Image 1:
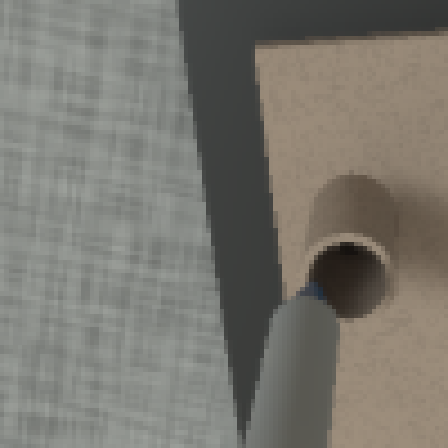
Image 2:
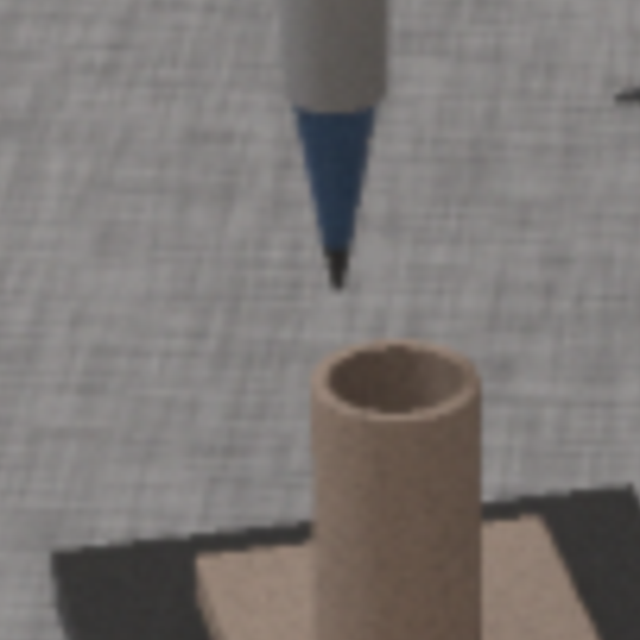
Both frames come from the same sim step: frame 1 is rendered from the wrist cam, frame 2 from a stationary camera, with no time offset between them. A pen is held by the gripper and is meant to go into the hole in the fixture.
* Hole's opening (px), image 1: (347, 281)
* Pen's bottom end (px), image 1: (313, 280)
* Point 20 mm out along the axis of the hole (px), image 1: (343, 325)
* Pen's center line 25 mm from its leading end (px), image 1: (304, 338)
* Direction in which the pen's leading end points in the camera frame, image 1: [-0.04, -0.47, 0.88]
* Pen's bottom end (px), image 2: (337, 290)
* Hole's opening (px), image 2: (395, 379)
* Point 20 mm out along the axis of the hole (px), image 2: (394, 193)
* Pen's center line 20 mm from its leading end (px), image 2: (335, 102)
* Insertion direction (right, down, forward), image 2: [0.01, 0.87, 0.49]
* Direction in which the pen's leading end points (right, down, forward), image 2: [0.01, 0.87, 0.49]
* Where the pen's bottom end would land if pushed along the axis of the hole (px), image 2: (338, 367)
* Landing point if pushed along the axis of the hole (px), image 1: (316, 263)
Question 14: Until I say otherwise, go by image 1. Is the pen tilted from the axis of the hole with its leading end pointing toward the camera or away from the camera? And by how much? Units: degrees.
0 degrees
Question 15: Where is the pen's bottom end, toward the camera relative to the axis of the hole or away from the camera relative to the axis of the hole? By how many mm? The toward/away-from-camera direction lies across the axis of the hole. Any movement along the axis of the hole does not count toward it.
2.3 mm toward
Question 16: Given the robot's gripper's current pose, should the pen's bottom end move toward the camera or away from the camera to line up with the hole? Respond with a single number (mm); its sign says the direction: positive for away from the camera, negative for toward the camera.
2.3
